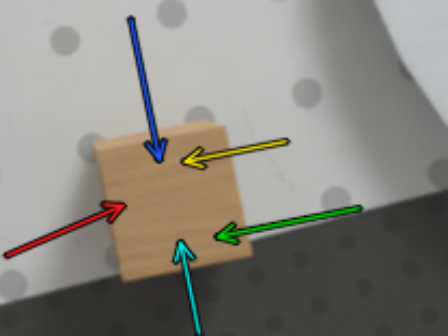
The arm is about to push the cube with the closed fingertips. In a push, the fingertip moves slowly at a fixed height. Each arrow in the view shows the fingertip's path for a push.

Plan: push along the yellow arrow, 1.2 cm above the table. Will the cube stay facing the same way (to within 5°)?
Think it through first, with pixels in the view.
The push goes from (286, 141) to (185, 161).
In the view, it goes mostly left.
The center of mass is at (166, 195).
The push's line passes above the center of mass.
Pushing left, above the center of mass, turns it counterclockwise.
Answer: No
